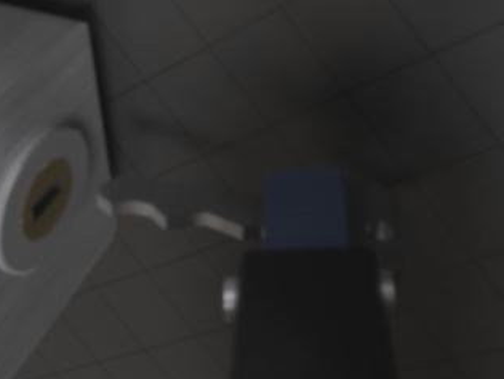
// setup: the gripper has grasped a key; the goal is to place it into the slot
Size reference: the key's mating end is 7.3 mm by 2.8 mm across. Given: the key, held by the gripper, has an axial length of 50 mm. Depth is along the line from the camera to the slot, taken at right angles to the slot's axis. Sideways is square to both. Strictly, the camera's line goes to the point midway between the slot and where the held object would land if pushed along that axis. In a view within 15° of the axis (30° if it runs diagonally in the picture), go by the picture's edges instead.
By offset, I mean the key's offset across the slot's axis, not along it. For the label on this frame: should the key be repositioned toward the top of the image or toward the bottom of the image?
Bottom
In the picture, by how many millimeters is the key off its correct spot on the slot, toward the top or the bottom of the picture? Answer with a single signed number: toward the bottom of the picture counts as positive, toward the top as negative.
-3.0 mm
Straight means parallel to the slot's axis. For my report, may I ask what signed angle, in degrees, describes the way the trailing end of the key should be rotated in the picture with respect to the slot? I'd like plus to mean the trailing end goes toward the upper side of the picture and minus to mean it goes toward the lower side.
-8°
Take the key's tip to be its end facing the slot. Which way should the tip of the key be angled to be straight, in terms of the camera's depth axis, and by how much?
Away from the camera, 13°
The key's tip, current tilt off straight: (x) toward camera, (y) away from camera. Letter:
x
